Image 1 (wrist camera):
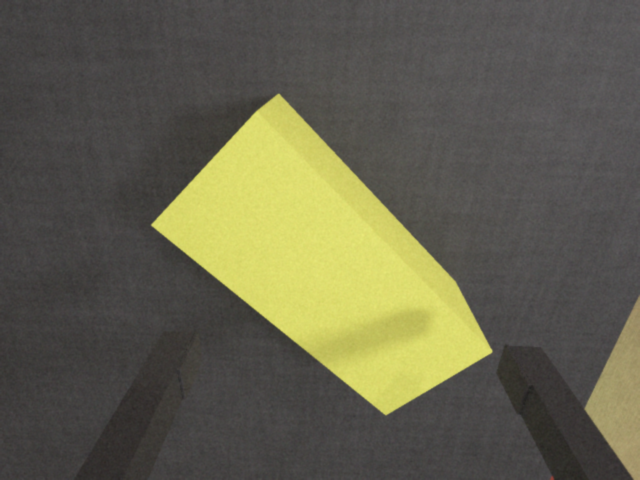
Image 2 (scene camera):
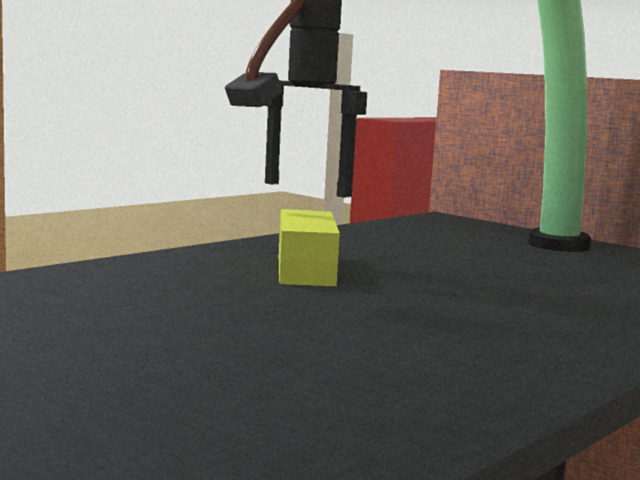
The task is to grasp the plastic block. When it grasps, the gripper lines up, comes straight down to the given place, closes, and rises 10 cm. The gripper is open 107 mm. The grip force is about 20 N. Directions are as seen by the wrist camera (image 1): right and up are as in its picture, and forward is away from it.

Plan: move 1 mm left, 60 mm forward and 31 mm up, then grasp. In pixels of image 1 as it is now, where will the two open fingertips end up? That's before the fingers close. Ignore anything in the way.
(235, 254) and (443, 262)

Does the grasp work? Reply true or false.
false

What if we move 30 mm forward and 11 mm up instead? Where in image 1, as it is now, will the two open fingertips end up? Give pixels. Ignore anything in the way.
(222, 302) and (467, 312)

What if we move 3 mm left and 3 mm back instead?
(190, 348) and (496, 361)
